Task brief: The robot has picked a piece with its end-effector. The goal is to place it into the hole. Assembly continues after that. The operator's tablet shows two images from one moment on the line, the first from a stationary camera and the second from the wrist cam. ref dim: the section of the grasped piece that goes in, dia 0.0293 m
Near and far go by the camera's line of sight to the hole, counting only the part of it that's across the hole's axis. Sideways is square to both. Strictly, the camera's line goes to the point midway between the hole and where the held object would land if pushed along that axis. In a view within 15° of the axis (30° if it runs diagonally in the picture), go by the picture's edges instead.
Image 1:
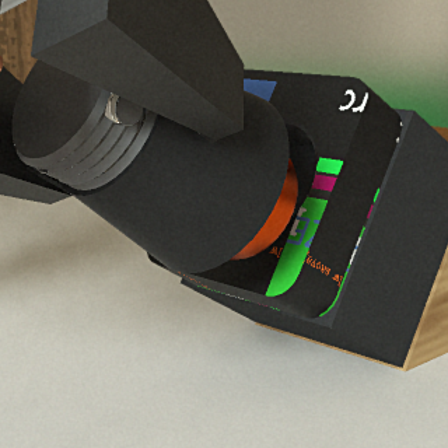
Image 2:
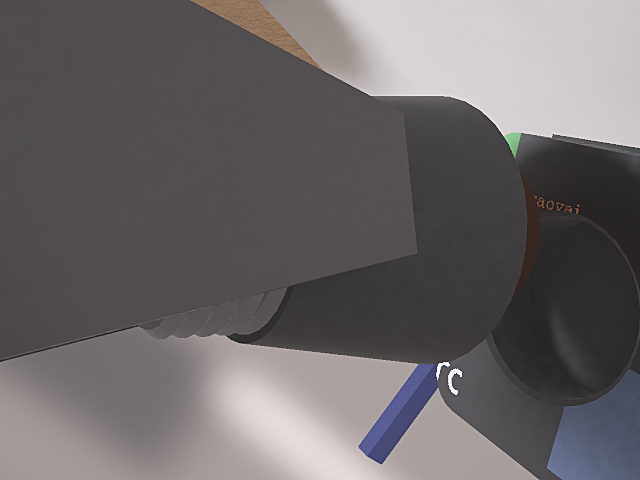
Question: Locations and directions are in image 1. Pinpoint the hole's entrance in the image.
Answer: (260, 178)
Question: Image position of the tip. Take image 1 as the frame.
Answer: (252, 204)
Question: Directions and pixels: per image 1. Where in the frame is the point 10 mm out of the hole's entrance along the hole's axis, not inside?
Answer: (237, 162)
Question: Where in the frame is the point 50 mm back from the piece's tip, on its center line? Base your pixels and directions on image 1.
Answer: (96, 113)
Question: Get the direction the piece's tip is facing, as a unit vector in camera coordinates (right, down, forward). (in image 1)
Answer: [0.64, 0.36, 0.67]
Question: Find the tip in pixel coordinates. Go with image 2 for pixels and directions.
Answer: (474, 233)
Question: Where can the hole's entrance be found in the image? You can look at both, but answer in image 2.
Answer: (549, 307)
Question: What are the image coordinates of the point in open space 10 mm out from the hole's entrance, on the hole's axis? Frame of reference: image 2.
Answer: (510, 308)
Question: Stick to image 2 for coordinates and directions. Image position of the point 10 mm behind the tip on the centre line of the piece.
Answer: (434, 231)
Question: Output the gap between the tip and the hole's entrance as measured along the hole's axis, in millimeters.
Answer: 11 mm
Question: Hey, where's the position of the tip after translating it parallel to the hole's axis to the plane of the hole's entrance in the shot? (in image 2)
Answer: (516, 234)
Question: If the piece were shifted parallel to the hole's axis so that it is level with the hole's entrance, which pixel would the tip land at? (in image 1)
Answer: (278, 221)
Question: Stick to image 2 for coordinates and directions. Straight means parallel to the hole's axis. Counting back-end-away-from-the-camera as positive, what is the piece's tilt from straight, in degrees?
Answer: -3 degrees
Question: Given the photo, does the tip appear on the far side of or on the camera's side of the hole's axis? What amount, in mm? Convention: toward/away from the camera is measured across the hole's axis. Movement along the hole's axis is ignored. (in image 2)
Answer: far side, 7 mm
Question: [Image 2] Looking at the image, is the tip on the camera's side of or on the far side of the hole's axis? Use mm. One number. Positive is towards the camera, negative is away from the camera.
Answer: -7
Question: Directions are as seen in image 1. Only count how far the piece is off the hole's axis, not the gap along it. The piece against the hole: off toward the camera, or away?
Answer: toward the camera
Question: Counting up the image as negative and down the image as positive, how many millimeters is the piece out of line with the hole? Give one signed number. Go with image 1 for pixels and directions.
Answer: +6 mm
